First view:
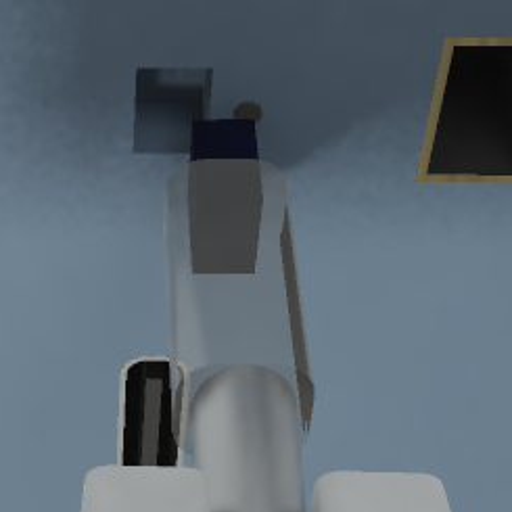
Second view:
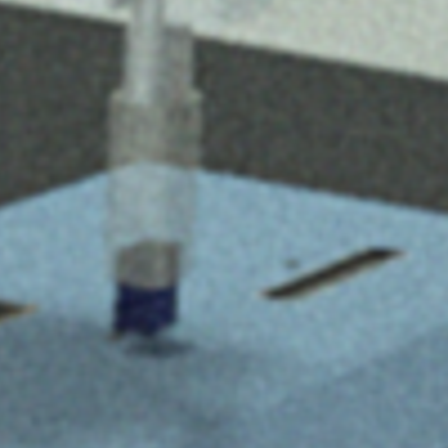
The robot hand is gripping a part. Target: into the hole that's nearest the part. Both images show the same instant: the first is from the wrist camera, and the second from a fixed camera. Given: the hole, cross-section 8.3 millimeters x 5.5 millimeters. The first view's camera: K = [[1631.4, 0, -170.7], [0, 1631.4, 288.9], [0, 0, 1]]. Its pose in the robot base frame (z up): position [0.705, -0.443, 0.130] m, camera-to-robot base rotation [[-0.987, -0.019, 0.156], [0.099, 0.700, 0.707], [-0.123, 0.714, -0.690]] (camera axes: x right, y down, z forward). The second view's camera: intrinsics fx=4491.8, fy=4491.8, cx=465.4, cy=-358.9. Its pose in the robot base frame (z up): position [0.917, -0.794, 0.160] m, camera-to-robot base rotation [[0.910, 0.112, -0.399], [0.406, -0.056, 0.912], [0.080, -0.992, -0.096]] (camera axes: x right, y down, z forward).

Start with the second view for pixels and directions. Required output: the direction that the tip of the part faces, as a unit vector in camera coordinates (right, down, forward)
[-0.06, 0.99, 0.11]
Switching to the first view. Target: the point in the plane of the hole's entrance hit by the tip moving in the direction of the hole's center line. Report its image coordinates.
[219, 148]
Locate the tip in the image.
[219, 155]
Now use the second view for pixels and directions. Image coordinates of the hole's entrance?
[158, 348]
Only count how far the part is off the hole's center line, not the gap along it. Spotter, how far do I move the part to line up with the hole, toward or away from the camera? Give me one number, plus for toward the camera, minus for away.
+4.9 mm
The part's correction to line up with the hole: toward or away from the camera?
Toward
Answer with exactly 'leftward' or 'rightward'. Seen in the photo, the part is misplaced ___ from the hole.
leftward
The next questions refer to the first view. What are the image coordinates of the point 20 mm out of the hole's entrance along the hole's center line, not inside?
[178, 303]
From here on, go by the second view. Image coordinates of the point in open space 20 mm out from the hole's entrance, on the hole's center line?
[172, 168]
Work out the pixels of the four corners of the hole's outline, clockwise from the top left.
[118, 351], [154, 336], [198, 344], [163, 360]
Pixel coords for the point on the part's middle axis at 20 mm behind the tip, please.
[154, 151]
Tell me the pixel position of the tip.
[145, 328]
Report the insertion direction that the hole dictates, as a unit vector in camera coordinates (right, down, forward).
[-0.08, 0.99, 0.10]
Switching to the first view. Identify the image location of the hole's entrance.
[171, 111]
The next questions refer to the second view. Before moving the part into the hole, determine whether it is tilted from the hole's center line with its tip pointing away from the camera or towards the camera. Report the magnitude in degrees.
1.0° away
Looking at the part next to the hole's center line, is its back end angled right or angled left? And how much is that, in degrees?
1.3° left
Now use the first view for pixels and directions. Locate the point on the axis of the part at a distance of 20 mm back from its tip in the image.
[236, 345]
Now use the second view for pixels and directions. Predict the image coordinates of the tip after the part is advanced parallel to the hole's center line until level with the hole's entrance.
[144, 335]
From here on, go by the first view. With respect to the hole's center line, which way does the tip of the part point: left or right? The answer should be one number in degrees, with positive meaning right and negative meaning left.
-0.9
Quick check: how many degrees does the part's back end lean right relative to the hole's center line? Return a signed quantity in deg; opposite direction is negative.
+0.9
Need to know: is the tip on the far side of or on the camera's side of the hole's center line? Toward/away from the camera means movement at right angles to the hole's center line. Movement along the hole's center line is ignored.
far side
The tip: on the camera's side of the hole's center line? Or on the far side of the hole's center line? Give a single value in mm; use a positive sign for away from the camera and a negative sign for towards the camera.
+3.9
